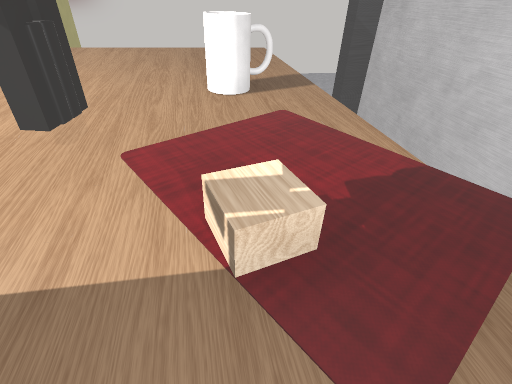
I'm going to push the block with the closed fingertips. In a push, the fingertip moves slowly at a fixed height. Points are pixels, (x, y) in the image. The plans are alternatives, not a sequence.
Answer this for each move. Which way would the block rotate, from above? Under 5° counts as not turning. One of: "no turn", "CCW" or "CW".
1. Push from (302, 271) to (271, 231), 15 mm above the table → no turn
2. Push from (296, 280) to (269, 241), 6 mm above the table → no turn
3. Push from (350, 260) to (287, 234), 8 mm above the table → CCW
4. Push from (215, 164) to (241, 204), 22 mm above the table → CCW
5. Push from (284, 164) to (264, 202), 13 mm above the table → no turn
